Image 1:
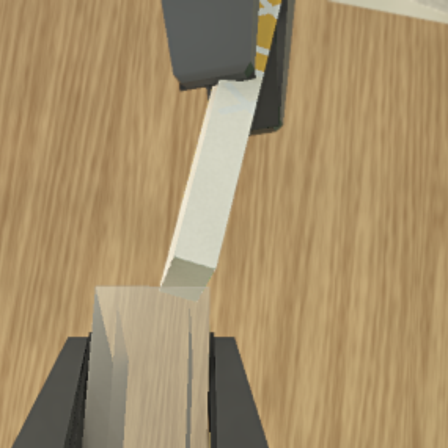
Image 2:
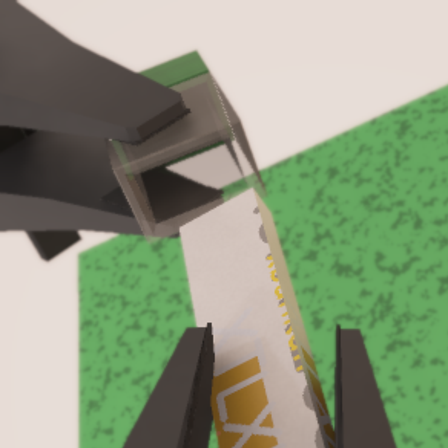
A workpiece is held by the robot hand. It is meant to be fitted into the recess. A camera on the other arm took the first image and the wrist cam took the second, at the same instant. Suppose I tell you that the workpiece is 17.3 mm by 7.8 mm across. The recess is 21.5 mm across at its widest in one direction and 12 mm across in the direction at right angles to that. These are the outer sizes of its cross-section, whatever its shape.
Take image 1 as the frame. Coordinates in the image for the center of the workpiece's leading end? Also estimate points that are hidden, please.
[185, 280]
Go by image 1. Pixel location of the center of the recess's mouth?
[157, 326]
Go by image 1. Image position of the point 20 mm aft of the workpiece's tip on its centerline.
[209, 187]
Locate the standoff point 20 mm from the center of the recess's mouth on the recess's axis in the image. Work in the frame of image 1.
[162, 231]
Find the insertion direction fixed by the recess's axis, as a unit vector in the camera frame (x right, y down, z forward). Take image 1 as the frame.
[-0.02, 0.91, -0.41]
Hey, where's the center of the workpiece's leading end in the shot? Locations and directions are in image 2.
[225, 219]
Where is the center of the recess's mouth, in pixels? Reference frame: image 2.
[193, 184]
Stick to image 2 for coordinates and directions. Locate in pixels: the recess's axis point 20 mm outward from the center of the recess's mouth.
[211, 224]
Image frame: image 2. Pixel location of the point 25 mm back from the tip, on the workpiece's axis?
[245, 304]
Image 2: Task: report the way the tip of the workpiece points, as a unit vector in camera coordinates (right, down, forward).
[-0.23, -0.75, 0.62]
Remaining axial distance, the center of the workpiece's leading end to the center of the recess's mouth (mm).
11.4 mm
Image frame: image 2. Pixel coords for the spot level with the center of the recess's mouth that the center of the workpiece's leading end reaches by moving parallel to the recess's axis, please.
[214, 197]
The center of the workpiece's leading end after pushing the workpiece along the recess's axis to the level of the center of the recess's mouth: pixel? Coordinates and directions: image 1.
[184, 335]
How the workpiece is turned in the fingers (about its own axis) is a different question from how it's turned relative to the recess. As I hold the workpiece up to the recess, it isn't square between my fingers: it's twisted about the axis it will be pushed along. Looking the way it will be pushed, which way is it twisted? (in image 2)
Counterclockwise
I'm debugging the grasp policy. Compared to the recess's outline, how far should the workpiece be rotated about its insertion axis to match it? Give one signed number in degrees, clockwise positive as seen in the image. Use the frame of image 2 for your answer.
13°
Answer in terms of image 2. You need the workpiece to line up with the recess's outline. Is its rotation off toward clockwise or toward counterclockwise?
It's off toward counterclockwise.
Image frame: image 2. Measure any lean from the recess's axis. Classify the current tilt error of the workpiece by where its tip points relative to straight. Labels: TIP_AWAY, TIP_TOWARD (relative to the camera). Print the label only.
TIP_TOWARD
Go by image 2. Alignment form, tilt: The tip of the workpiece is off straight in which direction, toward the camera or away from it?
The tip is off straight by 12° toward the camera.
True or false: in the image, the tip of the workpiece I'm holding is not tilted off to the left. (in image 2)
True
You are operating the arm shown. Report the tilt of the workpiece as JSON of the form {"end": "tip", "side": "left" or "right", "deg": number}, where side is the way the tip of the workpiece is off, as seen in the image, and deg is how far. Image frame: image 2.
{"end": "tip", "side": "right", "deg": 7}
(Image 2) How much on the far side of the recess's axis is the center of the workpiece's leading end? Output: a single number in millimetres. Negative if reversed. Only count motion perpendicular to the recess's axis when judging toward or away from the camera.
4.6
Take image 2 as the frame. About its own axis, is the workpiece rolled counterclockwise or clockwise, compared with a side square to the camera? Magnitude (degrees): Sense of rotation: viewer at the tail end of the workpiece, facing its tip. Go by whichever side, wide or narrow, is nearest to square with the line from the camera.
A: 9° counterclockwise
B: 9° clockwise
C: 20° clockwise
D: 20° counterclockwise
D
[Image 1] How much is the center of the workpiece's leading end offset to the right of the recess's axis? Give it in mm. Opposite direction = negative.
4.7
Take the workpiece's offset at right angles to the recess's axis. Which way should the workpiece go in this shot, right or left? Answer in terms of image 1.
It should go left.
